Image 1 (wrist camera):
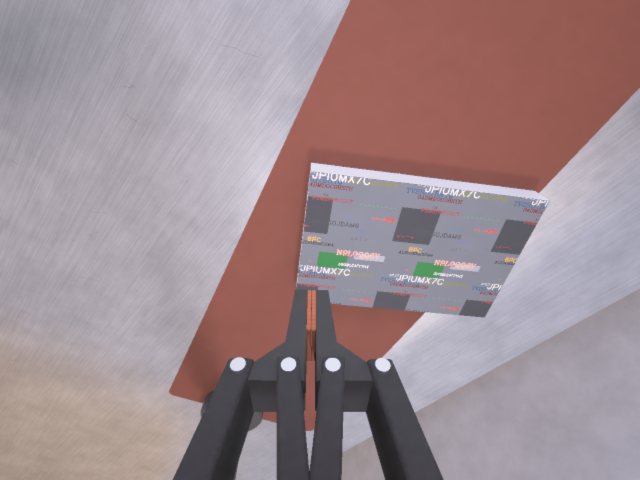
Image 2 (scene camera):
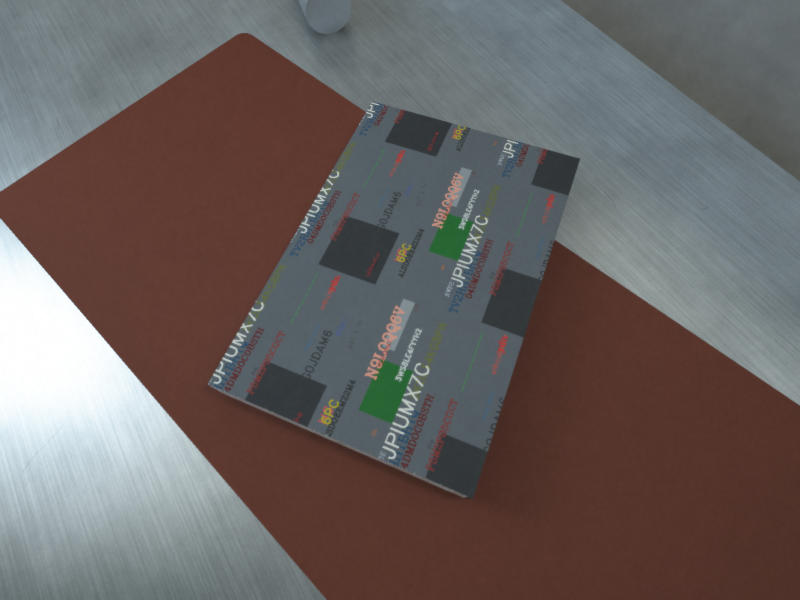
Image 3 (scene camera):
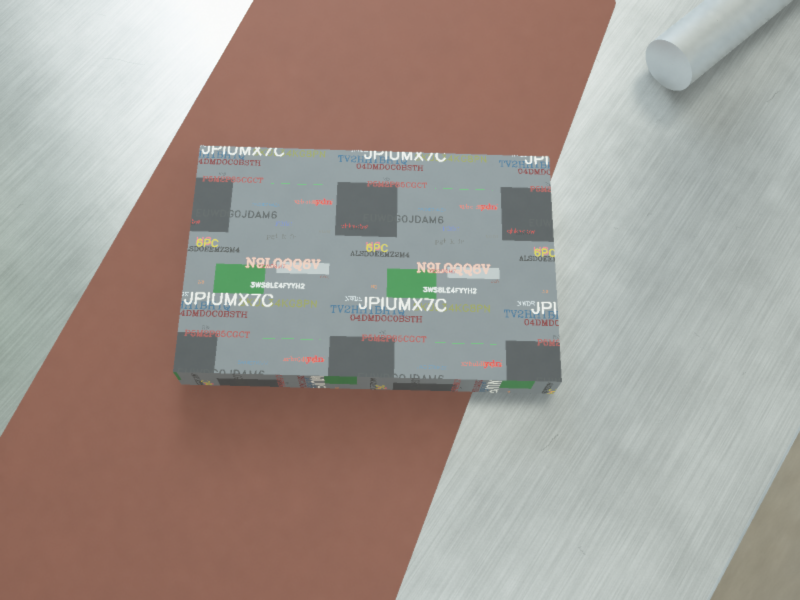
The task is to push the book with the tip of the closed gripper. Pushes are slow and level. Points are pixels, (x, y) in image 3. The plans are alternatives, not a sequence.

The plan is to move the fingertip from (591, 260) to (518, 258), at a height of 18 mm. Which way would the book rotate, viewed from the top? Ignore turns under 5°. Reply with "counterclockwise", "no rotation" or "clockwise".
no rotation

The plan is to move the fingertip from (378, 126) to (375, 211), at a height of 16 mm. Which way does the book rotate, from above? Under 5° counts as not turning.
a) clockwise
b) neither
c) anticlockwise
b

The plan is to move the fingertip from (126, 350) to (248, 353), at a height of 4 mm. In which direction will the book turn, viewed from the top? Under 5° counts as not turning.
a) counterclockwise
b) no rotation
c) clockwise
a
